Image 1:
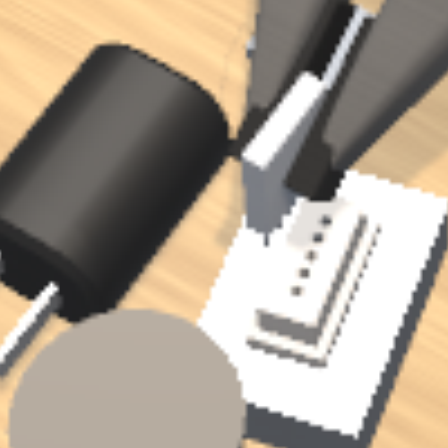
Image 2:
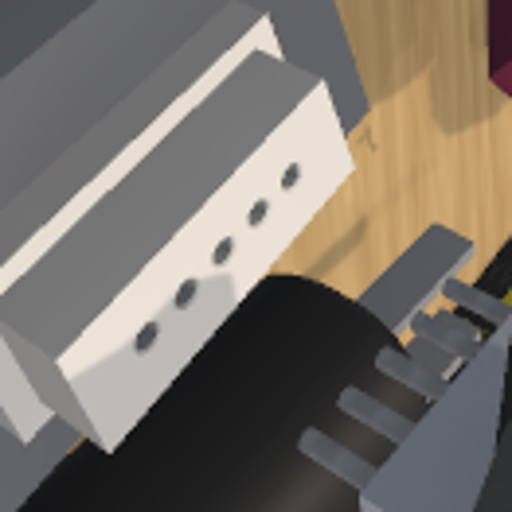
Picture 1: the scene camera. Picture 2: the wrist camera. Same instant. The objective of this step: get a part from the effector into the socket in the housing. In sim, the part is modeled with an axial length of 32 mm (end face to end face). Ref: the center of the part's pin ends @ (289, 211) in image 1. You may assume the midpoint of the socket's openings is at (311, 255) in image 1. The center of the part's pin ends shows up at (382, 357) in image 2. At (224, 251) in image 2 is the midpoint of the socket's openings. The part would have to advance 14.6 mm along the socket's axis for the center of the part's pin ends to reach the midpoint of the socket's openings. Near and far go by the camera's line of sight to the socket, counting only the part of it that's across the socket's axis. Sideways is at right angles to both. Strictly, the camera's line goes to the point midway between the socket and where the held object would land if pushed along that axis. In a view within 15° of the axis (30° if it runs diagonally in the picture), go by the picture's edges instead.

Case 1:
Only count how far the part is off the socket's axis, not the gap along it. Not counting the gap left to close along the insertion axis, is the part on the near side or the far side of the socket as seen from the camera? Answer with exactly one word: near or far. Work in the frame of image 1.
far
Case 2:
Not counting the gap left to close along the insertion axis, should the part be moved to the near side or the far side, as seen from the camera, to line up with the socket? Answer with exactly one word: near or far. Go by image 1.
near
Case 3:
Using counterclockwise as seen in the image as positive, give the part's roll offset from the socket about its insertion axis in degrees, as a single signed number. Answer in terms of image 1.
-13
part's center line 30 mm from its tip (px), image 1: (284, 125)
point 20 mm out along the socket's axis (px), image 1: (305, 199)
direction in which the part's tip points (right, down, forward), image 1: [-0.05, 0.63, 0.78]
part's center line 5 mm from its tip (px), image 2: (436, 388)
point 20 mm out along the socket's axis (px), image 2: (428, 371)
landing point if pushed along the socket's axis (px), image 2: (239, 273)
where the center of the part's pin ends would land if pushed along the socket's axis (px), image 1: (294, 252)
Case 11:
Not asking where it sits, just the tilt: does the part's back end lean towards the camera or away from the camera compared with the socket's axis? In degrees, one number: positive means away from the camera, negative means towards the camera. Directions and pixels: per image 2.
-1
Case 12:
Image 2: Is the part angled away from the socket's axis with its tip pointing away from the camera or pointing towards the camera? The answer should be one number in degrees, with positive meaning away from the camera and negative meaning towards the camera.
1
